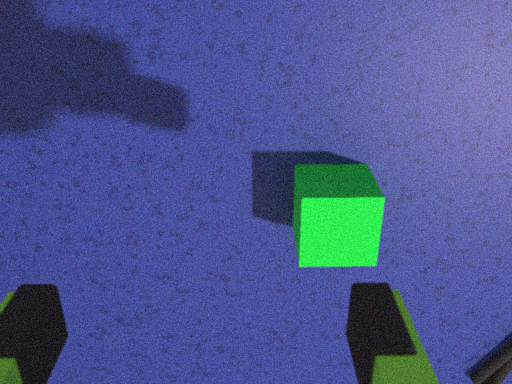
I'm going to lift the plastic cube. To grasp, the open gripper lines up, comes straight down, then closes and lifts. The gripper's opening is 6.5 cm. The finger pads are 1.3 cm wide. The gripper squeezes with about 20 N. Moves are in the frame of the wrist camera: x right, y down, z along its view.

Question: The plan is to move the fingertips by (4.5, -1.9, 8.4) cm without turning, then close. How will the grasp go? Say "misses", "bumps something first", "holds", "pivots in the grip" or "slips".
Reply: holds

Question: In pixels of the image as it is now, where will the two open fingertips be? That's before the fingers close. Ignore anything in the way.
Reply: (259, 212) and (421, 211)

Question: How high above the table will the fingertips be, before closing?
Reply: 0.9 cm
